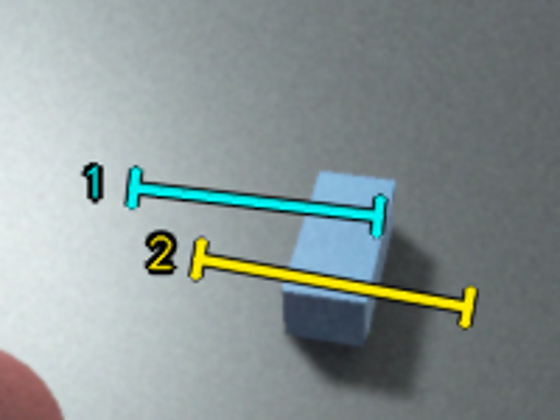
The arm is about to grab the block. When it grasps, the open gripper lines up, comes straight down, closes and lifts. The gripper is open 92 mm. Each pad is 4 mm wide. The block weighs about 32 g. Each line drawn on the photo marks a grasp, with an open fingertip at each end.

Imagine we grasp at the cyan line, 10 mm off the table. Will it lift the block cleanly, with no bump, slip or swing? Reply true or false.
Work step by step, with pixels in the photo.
Open fingertips: (134, 187) and (378, 216)
Way in: a finger hits the block at (383, 188).
Answer: false
